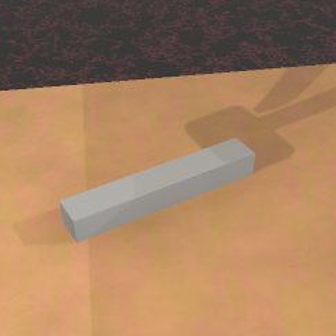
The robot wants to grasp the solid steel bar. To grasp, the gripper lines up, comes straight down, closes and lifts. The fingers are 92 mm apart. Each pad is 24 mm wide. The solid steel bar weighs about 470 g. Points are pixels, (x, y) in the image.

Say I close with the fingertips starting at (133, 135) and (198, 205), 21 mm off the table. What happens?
The fingers miss it, and close on air.
